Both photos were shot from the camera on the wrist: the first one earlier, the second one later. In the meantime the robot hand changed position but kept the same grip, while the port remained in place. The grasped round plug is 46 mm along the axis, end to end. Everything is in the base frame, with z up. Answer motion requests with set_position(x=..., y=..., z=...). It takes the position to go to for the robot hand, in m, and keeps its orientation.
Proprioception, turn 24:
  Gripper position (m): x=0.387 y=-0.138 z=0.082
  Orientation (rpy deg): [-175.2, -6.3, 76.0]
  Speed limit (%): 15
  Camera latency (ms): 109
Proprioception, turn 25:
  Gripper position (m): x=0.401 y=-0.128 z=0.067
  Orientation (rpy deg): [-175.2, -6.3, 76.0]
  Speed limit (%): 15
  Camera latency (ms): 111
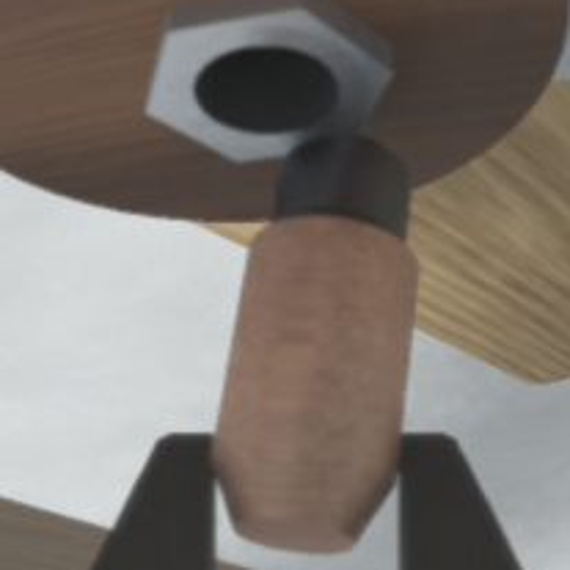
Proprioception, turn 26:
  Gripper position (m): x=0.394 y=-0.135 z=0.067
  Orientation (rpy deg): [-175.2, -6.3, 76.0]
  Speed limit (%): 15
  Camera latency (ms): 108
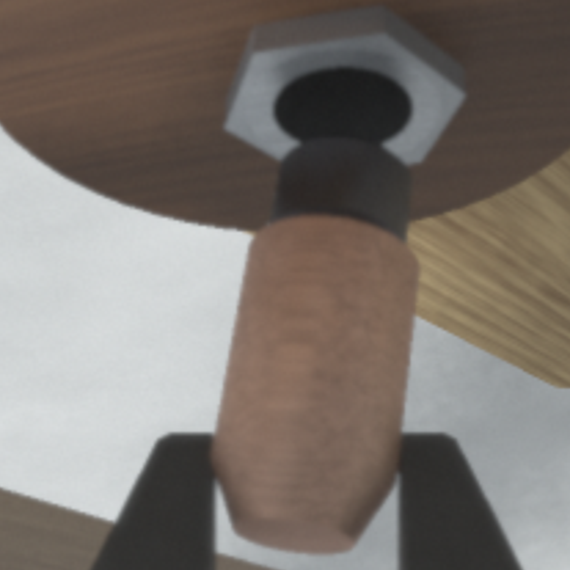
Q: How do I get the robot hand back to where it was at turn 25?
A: set_position(x=0.401, y=-0.128, z=0.067)
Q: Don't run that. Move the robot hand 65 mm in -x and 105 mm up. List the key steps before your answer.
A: Now at x=0.394 y=-0.135 z=0.067
Move by x=-0.065 y=0.000 z=0.105
x: 0.394 - 0.065 = 0.329
y: -0.135 + 0.000 = -0.135
z: 0.067 + 0.105 = 0.172
Answer: set_position(x=0.329, y=-0.135, z=0.172)
